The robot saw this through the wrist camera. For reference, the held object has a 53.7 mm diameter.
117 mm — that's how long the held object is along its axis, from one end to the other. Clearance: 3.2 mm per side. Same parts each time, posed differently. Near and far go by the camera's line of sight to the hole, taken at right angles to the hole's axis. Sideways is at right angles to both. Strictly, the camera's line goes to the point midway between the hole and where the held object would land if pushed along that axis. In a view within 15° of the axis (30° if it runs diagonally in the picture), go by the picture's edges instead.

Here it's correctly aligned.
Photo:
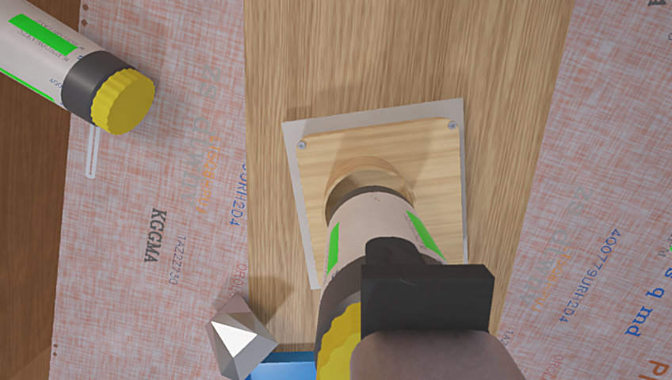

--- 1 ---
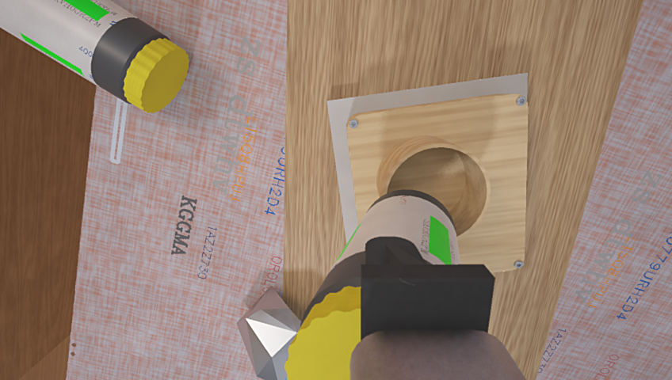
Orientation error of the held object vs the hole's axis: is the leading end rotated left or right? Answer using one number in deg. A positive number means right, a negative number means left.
15.2

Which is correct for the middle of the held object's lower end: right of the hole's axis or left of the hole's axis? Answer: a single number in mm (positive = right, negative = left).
-18

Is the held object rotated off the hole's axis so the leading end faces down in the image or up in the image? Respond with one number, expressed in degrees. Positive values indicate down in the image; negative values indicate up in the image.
1.0

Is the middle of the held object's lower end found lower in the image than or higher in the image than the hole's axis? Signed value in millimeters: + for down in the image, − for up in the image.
19

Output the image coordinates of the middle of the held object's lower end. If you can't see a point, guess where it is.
(407, 232)

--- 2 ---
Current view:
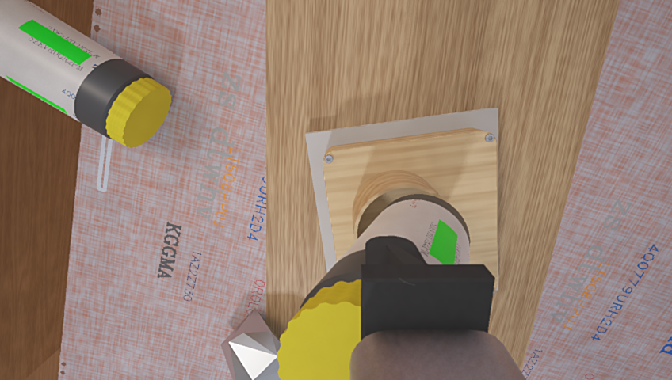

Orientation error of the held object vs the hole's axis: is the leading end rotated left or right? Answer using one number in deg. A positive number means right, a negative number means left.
17.2

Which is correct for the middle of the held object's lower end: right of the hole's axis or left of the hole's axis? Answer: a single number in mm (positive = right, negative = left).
8

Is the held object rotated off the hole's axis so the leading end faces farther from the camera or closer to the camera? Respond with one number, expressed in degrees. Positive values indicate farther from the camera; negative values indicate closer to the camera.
12.3

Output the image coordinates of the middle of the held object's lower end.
(420, 237)

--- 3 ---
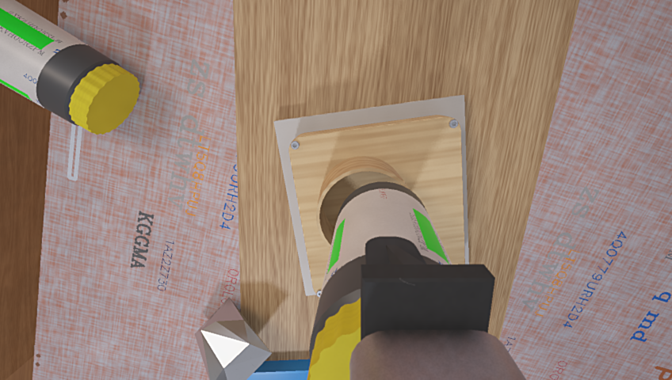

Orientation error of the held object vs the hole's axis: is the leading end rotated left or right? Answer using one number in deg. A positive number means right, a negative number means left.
4.9

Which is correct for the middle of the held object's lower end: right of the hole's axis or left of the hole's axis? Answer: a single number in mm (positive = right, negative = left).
8

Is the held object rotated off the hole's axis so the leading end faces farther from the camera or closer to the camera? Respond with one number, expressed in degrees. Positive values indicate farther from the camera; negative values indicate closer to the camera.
-0.3

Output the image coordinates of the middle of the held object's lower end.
(381, 223)

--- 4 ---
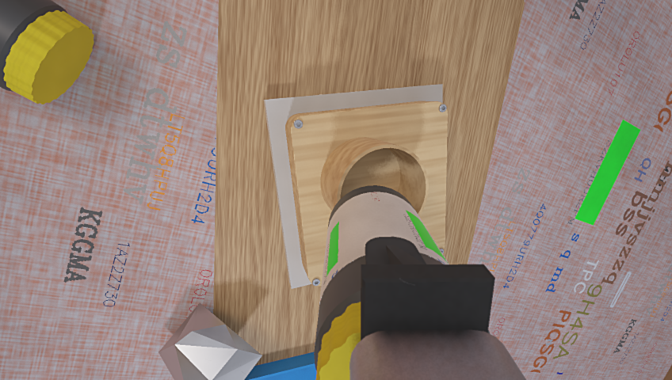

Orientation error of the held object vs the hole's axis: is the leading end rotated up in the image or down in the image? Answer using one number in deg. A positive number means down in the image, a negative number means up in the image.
-11.8

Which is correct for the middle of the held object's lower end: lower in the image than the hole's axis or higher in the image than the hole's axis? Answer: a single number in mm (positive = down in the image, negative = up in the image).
21

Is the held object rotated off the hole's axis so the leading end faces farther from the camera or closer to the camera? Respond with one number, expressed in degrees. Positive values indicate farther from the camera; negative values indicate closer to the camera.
14.4

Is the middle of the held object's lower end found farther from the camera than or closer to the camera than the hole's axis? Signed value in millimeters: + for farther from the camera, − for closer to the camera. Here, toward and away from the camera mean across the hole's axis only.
-1

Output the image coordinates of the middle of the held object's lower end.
(372, 227)

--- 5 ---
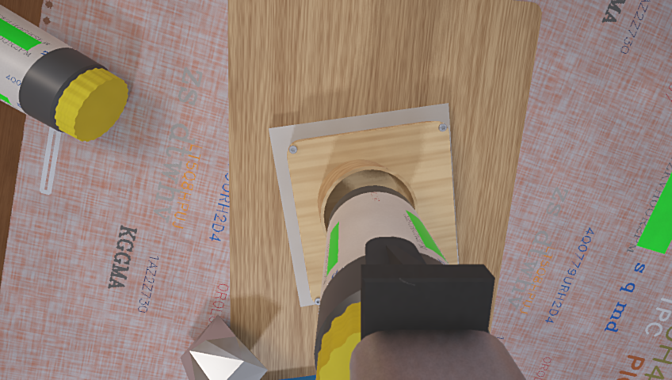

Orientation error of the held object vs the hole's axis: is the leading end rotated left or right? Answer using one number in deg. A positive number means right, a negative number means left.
7.0

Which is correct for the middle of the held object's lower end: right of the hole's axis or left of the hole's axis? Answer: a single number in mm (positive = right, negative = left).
-2

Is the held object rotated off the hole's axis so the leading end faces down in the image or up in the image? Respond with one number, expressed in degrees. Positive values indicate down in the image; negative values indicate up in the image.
-4.6

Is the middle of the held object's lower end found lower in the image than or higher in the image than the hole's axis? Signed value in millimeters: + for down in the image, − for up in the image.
3

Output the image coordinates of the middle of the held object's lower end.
(372, 227)

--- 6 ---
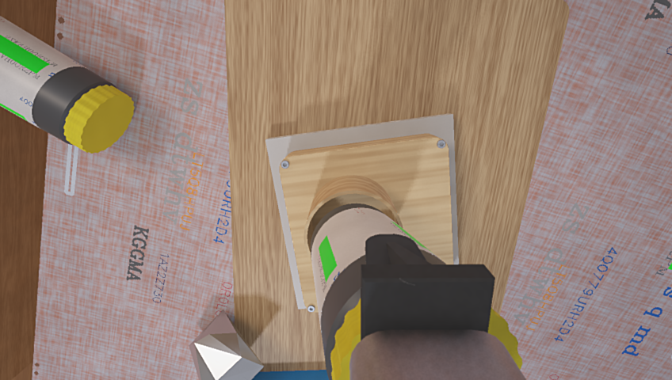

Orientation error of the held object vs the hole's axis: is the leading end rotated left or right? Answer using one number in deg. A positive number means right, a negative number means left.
-8.6

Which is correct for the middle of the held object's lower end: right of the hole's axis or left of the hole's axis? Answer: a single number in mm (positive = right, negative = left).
0

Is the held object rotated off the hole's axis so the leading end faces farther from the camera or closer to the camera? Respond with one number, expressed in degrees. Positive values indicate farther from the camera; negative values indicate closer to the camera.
7.0

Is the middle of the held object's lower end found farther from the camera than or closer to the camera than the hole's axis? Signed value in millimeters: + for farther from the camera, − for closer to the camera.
0

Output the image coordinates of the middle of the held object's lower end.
(354, 245)

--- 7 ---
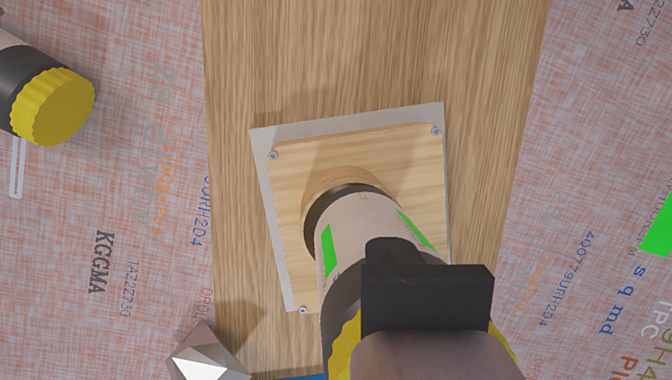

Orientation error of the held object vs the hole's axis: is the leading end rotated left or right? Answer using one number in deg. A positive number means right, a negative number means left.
0.2

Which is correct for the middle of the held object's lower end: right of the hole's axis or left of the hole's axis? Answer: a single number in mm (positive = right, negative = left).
4

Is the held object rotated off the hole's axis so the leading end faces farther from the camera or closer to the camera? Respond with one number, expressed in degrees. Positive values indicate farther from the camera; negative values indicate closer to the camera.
-0.4

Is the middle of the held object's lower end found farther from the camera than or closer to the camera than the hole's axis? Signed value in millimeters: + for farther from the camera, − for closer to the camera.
-1

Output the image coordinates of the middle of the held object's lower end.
(358, 227)
